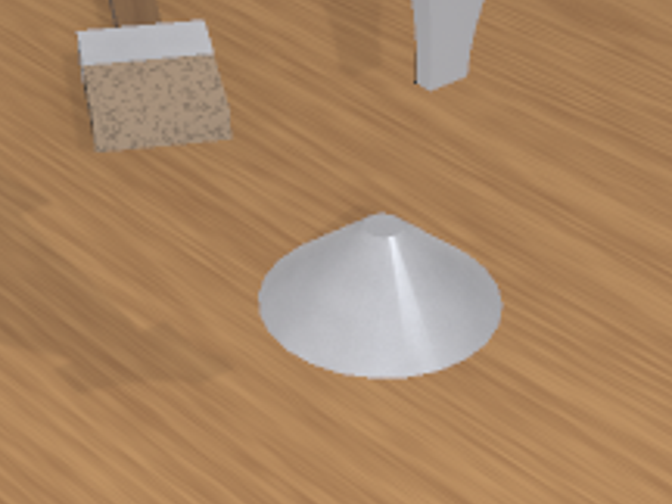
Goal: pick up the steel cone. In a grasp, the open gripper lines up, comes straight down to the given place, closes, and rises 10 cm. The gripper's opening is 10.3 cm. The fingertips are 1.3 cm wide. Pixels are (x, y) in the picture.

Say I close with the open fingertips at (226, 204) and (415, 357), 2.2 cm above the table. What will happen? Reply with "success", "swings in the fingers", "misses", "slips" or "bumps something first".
misses
